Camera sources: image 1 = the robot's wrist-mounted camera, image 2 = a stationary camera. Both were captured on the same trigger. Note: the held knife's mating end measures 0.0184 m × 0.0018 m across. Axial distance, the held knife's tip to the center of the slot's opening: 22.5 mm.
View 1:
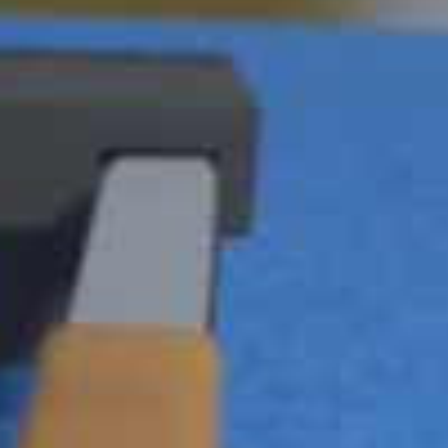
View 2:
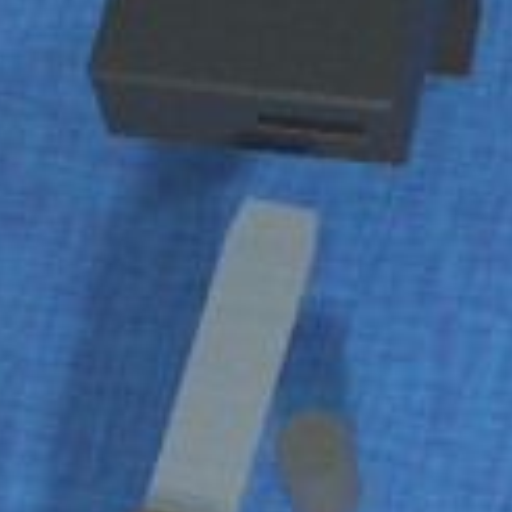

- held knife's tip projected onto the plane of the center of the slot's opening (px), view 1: (158,136)
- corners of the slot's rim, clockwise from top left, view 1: (101,150), (217,153), (215,182), (100,179)
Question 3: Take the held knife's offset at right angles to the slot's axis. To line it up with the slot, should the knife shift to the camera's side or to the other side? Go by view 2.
the other side
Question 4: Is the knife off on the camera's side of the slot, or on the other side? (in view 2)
the camera's side
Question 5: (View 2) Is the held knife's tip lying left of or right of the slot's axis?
left
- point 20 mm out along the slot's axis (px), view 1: (163,190)
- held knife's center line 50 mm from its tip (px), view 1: (141,298)
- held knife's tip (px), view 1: (163,161)
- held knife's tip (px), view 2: (282,204)
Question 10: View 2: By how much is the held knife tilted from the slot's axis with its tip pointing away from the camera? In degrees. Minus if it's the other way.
-11
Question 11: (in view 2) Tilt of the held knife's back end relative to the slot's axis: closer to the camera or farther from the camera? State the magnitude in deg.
farther, 11°
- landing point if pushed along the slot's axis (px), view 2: (304,112)
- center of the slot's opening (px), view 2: (309,126)
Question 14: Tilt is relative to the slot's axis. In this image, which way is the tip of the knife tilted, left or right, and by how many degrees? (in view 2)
Right, 3 degrees
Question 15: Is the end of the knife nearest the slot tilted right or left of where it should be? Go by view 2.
right
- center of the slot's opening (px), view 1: (158,166)
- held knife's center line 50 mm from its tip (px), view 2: (213,435)
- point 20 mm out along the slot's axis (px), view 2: (290,208)
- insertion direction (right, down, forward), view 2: [0.14, -0.85, 0.51]
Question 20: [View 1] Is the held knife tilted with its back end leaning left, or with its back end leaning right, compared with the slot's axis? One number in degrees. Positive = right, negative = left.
-6
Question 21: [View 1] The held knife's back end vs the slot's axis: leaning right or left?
left
